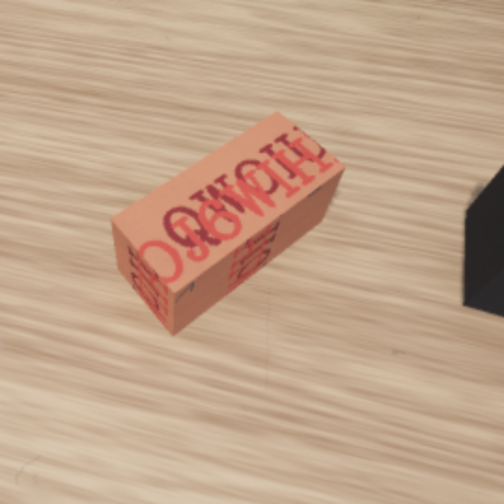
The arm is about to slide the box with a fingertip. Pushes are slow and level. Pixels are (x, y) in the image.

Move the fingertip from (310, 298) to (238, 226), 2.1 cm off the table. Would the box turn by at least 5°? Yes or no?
No
